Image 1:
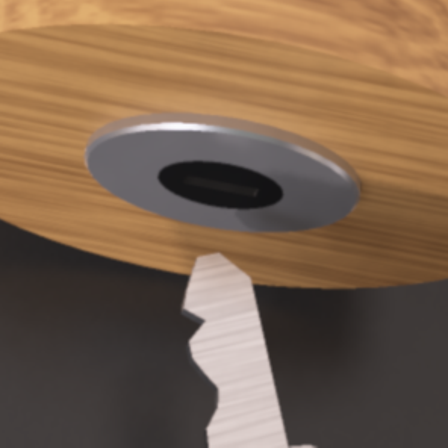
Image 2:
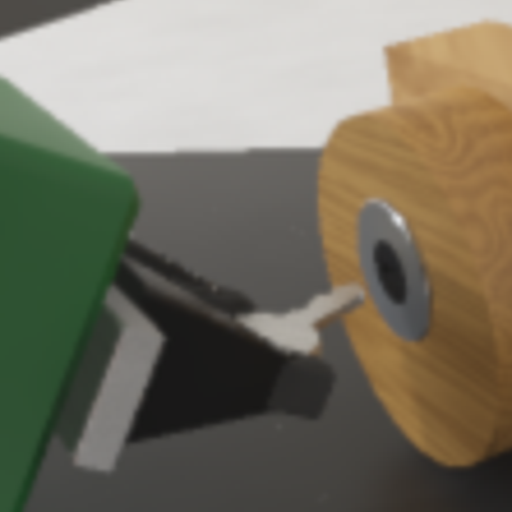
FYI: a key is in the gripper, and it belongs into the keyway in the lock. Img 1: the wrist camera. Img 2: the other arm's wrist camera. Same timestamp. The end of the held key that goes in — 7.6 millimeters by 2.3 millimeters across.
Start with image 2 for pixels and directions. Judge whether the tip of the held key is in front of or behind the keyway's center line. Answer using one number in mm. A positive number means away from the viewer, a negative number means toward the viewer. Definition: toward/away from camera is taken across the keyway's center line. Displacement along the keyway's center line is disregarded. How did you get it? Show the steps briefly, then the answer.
Image 2: leading end at [359, 289], keyway at [390, 272]
Image 1: leading end at [206, 258], keyway at [220, 185]
Let g be the gap along the axis, d the offset away from image 2's camera, and s the offset downward in image 2
s ≈ 1.3 mm
In image 2 it looks 6.9 mm out along the axis: 0.92 g + 0.38 d = 6.9
In image 1 it looks -0.3 mm across the axis (right is positive): -0.94 d + 0.33 s = -0.3
Solving: g = 7.2 mm, d = 0.8 mm
Answer: 0.8
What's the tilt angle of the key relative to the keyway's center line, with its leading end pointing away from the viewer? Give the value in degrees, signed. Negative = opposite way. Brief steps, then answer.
If it were straight, the key would be seen about 69° from end-on
It's seen about 50° from end-on
Its rear end leans 69 - 50 = 19° toward the viewer, so its leading end points away from the viewer
Answer: 19
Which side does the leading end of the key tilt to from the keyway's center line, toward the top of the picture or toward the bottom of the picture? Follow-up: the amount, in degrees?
8° up
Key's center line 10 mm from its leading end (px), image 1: [227, 361]
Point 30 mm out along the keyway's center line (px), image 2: [250, 318]
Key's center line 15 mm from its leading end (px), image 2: [306, 320]
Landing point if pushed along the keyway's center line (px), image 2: [391, 278]
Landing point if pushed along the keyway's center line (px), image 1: [217, 190]
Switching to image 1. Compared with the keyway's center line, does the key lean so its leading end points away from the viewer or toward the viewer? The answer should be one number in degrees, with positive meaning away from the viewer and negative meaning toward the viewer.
-2
